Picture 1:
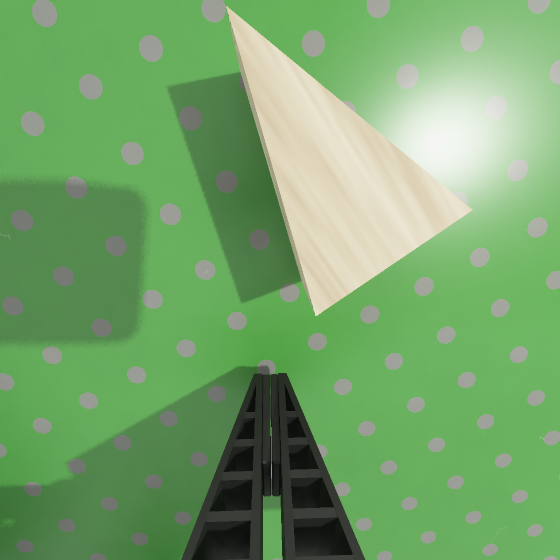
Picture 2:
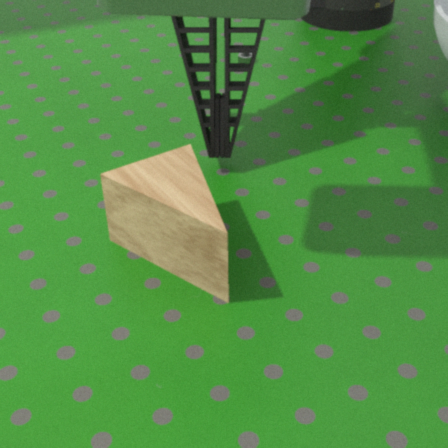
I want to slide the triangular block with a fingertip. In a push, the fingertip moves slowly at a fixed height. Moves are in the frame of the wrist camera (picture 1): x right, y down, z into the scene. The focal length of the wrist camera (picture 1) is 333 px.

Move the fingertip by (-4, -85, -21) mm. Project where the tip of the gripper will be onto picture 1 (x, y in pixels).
(255, 102)

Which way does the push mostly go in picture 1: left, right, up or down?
up

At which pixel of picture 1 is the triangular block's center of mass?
(329, 190)

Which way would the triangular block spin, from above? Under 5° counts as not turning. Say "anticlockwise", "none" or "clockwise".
clockwise
